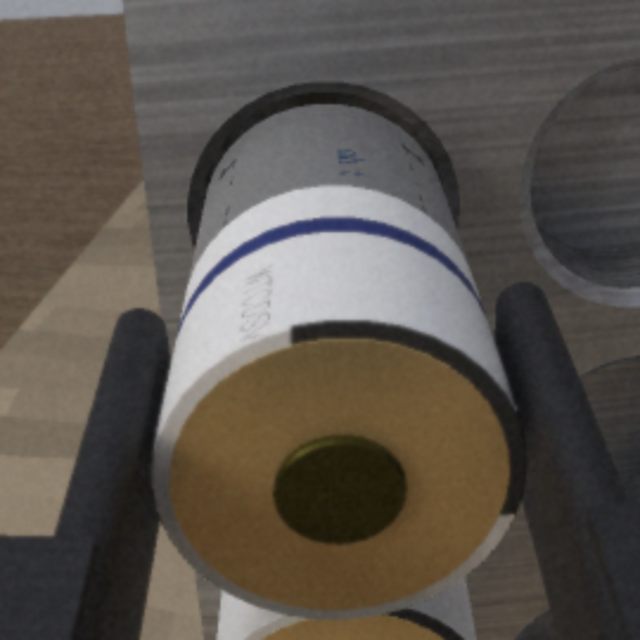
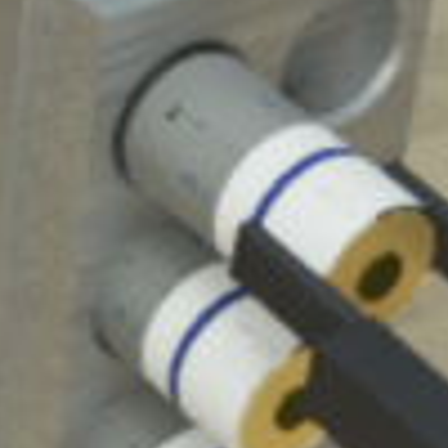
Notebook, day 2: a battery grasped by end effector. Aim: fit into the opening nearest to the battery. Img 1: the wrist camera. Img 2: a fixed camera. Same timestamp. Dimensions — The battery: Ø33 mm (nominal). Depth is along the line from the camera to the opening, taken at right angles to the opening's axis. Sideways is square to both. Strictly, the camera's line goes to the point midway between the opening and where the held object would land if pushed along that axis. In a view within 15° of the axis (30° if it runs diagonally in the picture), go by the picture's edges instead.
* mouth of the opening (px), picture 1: [323, 213]
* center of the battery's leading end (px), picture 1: [324, 218]
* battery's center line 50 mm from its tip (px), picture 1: [336, 419]
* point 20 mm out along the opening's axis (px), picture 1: [327, 276]
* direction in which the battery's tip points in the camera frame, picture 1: [0.09, -0.27, 0.96]
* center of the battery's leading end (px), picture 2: [185, 120]
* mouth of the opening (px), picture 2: [181, 116]
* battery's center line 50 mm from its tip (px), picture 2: [341, 245]
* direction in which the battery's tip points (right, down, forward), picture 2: [-0.57, -0.47, 0.68]
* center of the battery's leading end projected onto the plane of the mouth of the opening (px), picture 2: [182, 117]
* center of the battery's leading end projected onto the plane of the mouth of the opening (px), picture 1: [324, 215]
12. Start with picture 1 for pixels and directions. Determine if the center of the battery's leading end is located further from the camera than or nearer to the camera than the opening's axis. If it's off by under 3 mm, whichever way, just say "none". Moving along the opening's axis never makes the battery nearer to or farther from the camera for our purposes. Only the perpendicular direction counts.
none
